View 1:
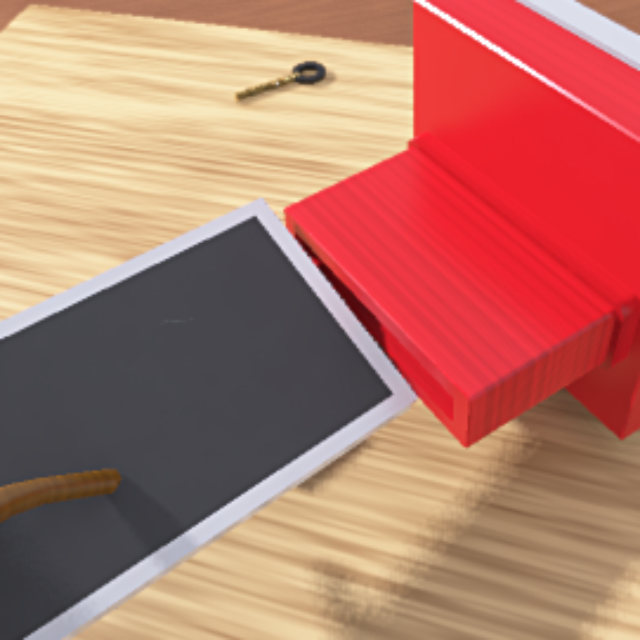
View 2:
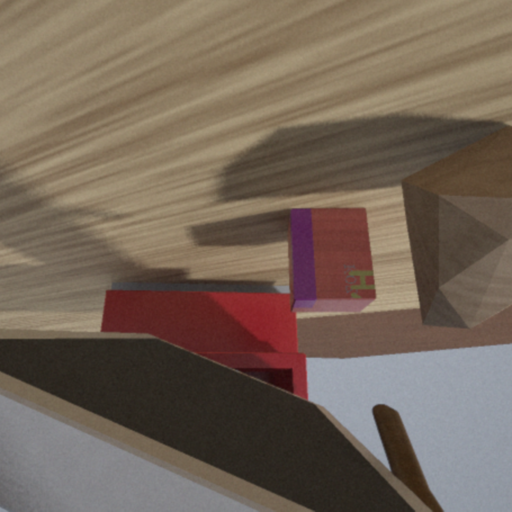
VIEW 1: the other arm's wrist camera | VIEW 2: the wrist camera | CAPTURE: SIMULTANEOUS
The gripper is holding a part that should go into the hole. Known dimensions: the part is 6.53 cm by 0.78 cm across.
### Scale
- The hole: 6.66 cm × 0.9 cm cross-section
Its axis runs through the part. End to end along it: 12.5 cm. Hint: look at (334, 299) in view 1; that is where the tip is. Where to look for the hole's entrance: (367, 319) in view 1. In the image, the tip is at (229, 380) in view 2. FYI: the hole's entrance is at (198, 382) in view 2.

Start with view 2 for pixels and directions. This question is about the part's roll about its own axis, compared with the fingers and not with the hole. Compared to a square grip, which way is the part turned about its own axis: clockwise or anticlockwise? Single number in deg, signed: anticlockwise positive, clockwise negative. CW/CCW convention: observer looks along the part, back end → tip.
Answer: -21

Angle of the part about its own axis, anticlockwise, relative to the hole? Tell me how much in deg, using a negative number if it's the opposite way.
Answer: -21

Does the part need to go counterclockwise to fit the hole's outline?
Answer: Yes

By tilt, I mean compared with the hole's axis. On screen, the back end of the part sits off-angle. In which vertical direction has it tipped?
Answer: Down

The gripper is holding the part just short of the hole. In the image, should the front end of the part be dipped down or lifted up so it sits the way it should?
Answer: down

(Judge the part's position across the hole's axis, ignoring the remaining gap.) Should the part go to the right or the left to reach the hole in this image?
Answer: The left

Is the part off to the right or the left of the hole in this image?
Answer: The right

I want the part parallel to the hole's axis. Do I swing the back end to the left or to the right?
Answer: Right

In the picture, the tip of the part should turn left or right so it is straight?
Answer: left

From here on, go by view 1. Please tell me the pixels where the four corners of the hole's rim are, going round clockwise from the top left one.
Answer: (294, 231), (453, 398), (452, 422), (297, 255)

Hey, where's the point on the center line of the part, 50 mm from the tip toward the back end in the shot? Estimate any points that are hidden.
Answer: (162, 397)

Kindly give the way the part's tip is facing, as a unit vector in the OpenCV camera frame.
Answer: [0.78, -0.42, 0.46]

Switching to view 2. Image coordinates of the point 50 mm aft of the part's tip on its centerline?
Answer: (219, 399)

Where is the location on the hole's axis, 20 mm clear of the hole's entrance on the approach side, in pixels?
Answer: (199, 381)

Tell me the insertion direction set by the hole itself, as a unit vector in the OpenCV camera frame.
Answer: [-0.12, 0.43, 0.89]

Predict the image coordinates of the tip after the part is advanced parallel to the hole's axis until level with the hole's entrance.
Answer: (229, 380)

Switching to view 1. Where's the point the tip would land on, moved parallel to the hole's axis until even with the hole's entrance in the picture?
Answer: (343, 294)
